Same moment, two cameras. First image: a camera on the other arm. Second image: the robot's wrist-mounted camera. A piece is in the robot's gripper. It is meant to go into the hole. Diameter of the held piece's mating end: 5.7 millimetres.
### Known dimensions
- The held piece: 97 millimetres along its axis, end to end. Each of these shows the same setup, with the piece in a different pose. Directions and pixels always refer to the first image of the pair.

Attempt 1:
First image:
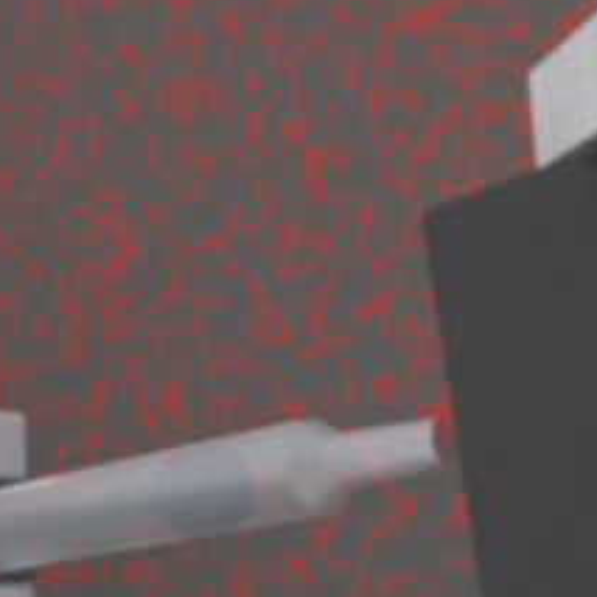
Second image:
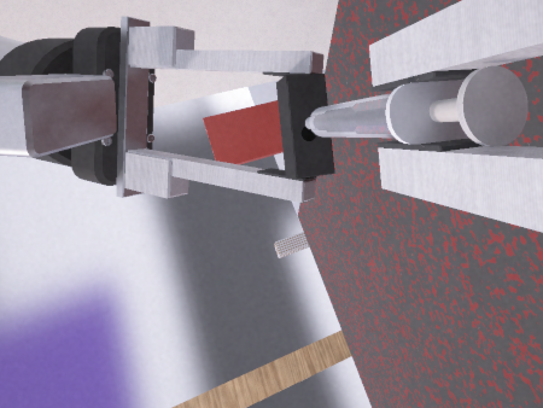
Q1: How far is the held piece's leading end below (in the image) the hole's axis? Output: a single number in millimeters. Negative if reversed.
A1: 4
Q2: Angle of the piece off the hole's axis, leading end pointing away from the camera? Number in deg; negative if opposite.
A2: -1
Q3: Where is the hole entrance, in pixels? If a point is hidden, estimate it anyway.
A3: (480, 394)

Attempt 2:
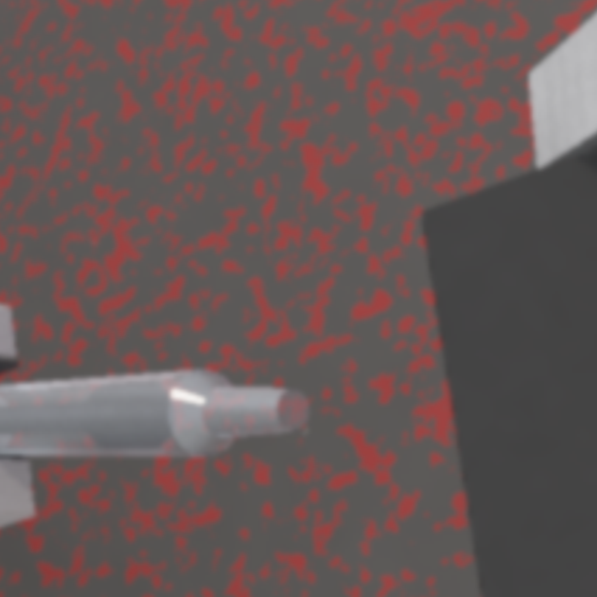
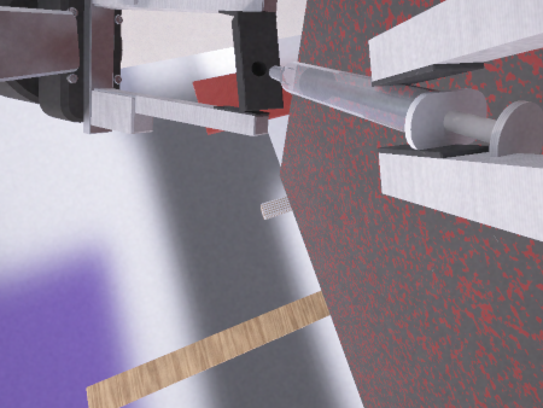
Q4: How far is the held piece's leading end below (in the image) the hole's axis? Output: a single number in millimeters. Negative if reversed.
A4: -3
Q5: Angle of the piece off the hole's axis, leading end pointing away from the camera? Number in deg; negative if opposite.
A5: -13
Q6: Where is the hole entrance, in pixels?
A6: (480, 394)

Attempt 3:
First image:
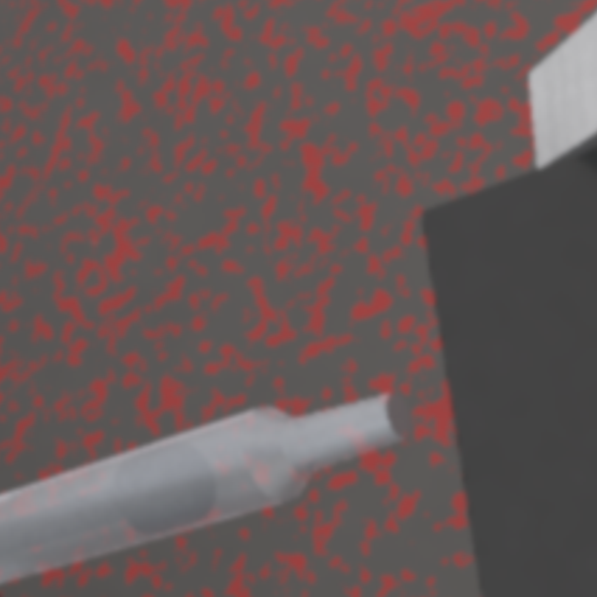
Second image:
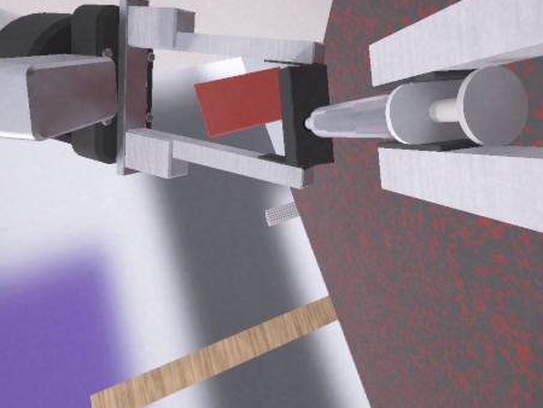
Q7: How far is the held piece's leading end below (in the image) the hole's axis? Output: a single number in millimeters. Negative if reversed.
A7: 0
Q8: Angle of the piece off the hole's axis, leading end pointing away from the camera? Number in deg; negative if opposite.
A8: 1
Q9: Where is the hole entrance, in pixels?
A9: (480, 394)

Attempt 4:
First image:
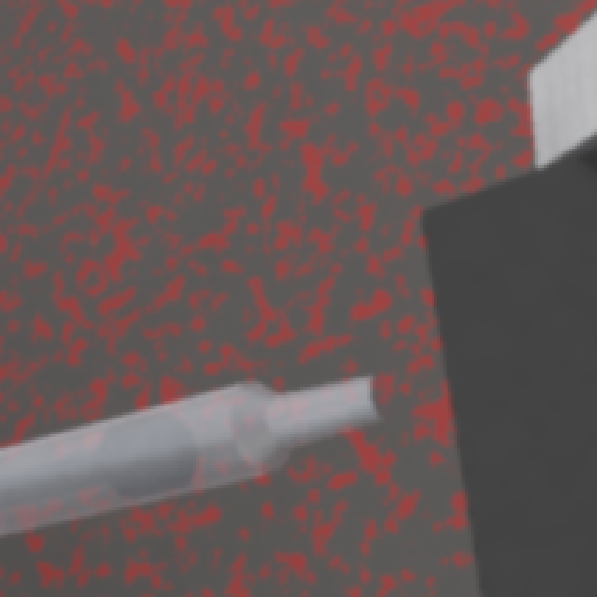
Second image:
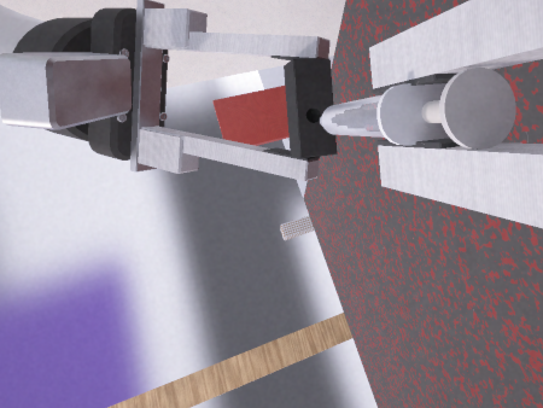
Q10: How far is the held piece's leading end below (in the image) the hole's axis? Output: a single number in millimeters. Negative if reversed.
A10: -2
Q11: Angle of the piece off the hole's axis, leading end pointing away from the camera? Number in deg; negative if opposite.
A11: 3
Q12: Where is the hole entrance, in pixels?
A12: (480, 394)

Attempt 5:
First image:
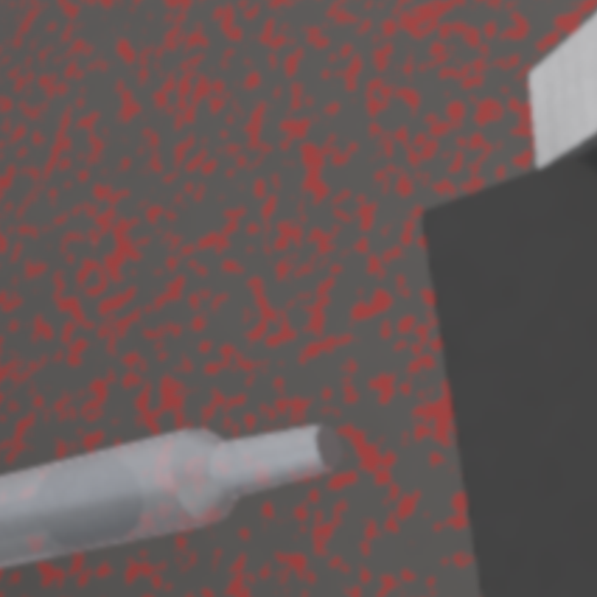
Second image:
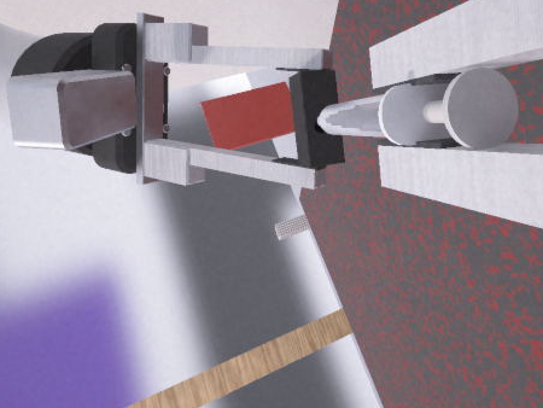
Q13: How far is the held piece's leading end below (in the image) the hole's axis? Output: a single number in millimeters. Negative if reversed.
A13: 1
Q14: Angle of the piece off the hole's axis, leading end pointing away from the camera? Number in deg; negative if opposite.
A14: 4
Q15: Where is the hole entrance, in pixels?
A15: (480, 394)

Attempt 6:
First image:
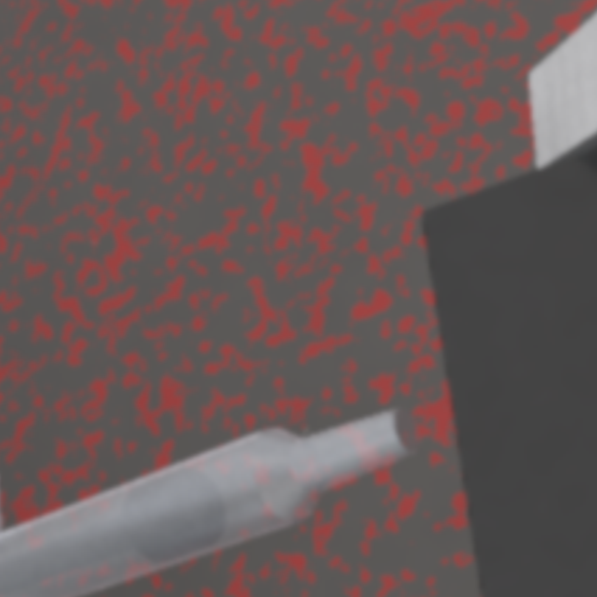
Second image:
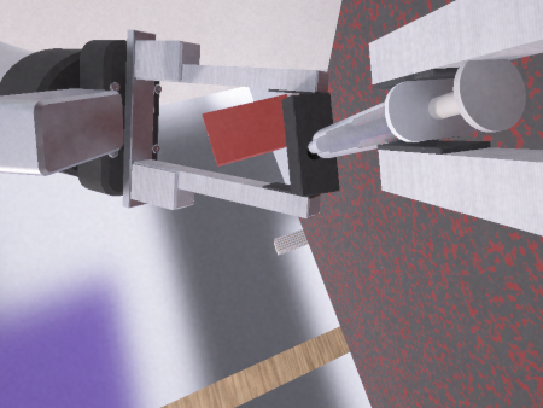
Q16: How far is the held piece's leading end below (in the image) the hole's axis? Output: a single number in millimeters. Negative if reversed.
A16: 2
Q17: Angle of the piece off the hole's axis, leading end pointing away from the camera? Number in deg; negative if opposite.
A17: 1
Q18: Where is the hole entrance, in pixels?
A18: (480, 394)
